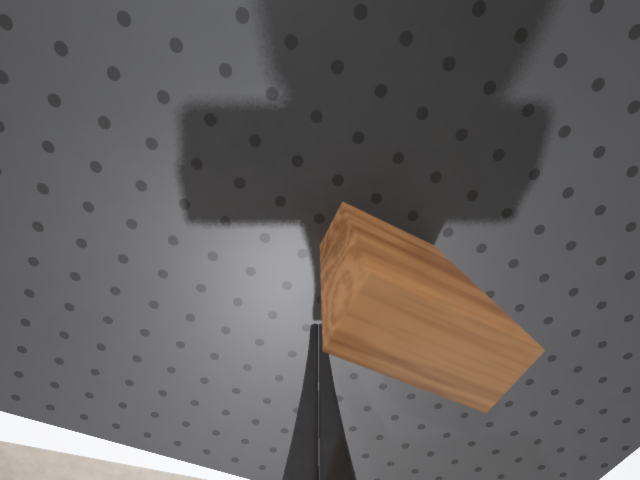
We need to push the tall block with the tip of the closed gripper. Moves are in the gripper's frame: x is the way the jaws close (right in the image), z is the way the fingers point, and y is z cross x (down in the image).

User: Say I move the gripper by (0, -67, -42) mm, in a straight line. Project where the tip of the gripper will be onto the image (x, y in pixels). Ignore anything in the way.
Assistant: (317, 201)

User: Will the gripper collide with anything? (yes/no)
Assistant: yes

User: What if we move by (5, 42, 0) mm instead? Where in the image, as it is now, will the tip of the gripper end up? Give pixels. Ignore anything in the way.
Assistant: (328, 398)

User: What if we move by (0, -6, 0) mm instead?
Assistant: (317, 318)

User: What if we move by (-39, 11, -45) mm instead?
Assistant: (192, 453)
